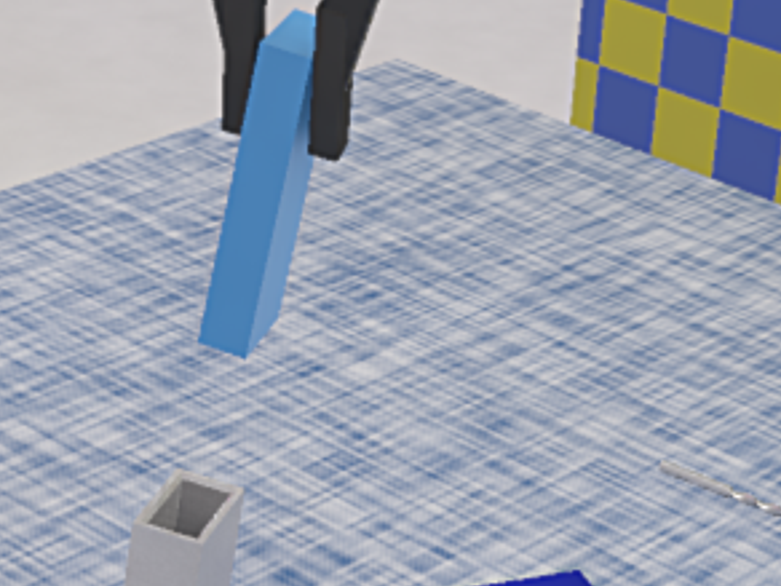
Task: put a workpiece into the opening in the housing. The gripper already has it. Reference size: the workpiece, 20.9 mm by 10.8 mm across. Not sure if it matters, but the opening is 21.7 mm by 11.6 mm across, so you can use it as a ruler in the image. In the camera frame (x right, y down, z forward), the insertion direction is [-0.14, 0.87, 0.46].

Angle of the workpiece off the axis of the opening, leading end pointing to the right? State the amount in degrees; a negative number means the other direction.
-3
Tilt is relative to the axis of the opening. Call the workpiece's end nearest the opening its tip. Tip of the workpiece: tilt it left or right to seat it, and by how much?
Right by 3°
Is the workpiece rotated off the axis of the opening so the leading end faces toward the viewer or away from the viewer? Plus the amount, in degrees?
away, 1°
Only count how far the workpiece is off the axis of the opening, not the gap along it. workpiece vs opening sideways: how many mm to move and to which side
5 mm, left
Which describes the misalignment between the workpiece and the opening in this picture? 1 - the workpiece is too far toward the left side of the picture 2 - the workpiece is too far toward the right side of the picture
2
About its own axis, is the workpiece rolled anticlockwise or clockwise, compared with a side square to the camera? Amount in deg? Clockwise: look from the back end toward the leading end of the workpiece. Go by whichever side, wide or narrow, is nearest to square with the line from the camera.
clockwise, 14°
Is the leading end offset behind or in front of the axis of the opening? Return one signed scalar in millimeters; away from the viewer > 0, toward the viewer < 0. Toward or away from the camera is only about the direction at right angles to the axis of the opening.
-1
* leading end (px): [238, 330]
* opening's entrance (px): [189, 505]
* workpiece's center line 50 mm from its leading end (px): [284, 119]
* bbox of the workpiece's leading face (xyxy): [197, 302, 278, 359]
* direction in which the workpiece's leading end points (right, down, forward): [-0.20, 0.85, 0.48]
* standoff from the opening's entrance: 45 mm
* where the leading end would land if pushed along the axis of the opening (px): [211, 510]
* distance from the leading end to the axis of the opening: 5 mm
